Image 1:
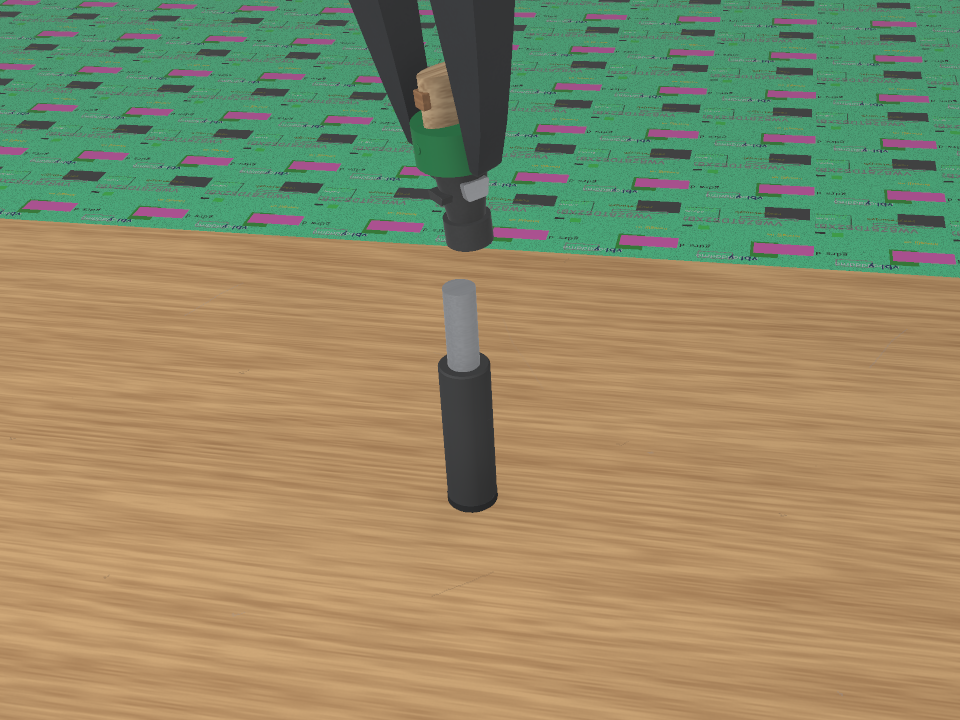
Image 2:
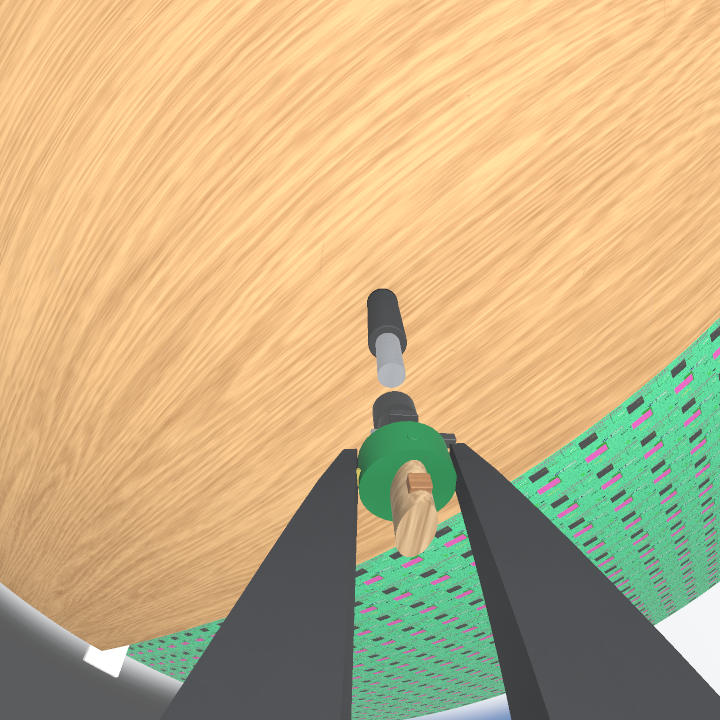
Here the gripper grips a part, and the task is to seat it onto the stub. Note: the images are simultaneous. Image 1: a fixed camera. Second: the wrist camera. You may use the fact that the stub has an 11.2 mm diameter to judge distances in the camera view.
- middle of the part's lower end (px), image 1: (470, 240)
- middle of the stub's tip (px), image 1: (458, 287)
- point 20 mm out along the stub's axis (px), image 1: (455, 233)
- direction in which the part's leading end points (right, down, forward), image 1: [0.11, 0.83, 0.55]
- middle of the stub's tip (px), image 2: (391, 375)
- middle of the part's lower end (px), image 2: (393, 409)
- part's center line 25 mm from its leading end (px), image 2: (401, 450)
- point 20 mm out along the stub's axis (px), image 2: (395, 403)
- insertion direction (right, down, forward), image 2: [0.01, -0.45, 0.89]
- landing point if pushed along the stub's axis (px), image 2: (391, 387)
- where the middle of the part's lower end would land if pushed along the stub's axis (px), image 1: (472, 281)
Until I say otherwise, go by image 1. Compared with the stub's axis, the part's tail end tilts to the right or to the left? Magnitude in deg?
4 deg left
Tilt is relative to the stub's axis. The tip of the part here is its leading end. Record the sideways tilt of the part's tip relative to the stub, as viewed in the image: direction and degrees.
Right, 4°
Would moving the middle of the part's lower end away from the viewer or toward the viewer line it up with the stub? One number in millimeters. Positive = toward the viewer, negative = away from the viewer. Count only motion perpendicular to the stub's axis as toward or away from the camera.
3.1
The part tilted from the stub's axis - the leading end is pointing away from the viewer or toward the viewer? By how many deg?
0 deg
